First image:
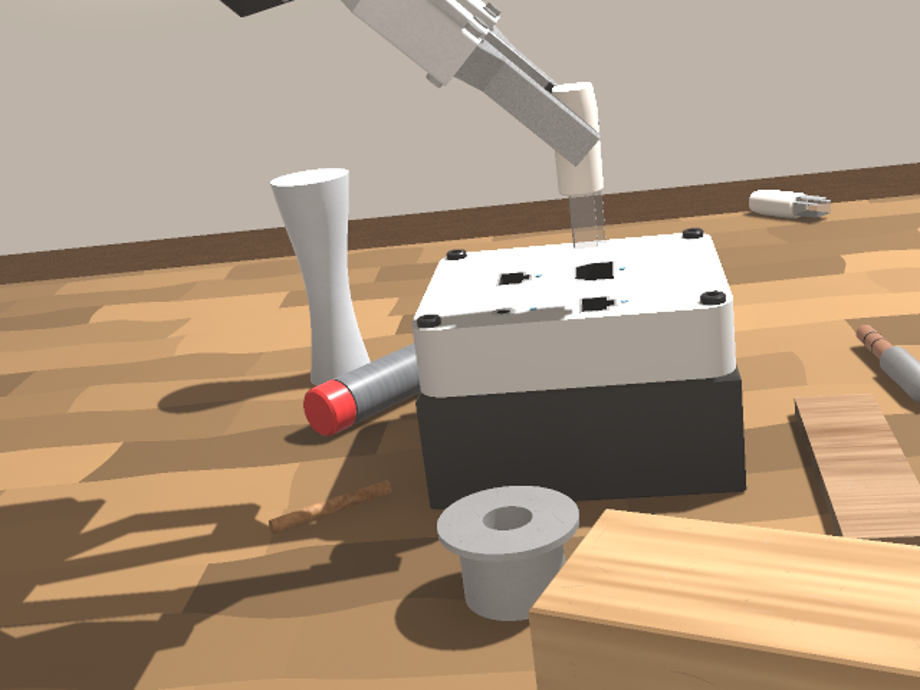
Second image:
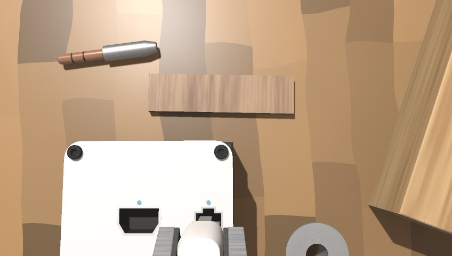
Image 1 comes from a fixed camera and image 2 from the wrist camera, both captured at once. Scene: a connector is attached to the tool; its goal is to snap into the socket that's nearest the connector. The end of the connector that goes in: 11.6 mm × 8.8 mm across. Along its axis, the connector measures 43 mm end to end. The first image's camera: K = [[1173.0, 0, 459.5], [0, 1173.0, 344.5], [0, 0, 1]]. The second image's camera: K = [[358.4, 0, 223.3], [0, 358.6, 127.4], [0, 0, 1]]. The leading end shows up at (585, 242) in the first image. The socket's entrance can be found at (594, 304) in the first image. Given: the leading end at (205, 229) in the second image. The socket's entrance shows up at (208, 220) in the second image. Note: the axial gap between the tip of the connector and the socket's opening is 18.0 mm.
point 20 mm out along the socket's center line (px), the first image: (588, 235)
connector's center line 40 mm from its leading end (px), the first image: (572, 97)
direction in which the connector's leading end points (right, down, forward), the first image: [0.12, 0.93, 0.34]
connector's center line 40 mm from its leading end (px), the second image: (199, 253)
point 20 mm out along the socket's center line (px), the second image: (205, 228)
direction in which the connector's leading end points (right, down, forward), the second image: [0.00, 0.10, 1.00]
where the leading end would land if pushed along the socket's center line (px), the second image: (208, 222)
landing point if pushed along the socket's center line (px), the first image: (591, 304)
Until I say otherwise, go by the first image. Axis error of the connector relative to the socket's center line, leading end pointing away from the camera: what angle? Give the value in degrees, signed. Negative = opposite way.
+1
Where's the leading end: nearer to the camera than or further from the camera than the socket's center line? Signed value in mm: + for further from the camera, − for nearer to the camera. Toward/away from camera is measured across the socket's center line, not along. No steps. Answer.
+0.1
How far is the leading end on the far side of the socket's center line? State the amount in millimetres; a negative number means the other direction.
+0.1
